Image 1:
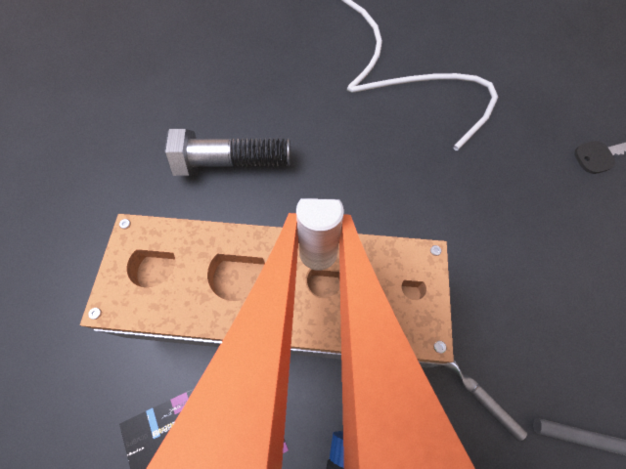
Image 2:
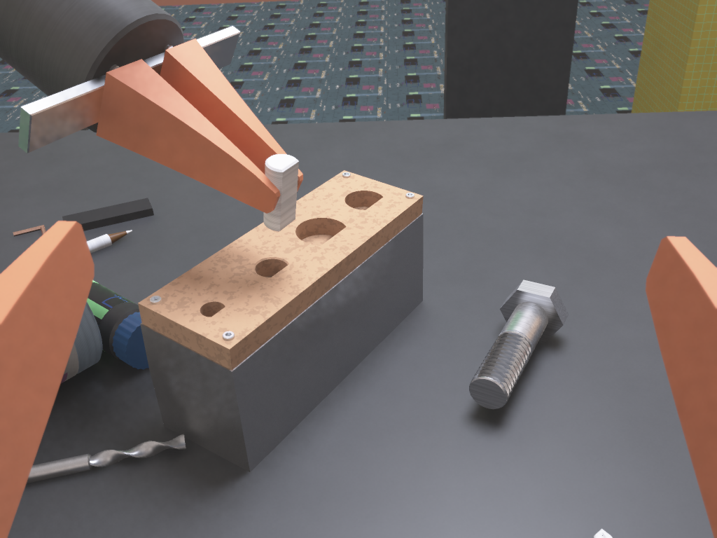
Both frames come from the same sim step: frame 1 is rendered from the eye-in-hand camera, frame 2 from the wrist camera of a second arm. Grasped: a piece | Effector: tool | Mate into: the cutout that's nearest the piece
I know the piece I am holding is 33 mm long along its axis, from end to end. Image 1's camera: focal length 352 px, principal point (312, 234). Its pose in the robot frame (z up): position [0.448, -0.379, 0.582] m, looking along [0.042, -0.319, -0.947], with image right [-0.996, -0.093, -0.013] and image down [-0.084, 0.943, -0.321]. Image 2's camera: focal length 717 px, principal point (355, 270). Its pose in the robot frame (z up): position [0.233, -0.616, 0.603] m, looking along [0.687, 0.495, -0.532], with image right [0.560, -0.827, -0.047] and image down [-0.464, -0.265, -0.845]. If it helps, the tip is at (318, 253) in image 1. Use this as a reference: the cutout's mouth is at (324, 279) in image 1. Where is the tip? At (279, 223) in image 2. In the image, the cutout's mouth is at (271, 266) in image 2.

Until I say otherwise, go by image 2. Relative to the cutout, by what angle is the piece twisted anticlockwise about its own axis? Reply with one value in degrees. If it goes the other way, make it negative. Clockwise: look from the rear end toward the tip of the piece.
4
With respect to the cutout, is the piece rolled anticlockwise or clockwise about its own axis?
anticlockwise
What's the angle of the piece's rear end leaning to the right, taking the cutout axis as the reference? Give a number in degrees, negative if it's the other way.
5
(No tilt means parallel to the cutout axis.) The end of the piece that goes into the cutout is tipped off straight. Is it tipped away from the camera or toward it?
away
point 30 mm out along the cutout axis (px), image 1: (326, 258)
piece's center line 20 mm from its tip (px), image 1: (319, 228)
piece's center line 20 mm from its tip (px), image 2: (281, 186)
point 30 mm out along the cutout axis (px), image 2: (268, 212)
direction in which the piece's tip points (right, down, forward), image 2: [-0.10, 0.78, 0.61]
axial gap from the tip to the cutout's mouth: 23.9 mm
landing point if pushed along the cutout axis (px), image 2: (282, 266)
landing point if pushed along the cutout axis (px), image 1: (317, 271)
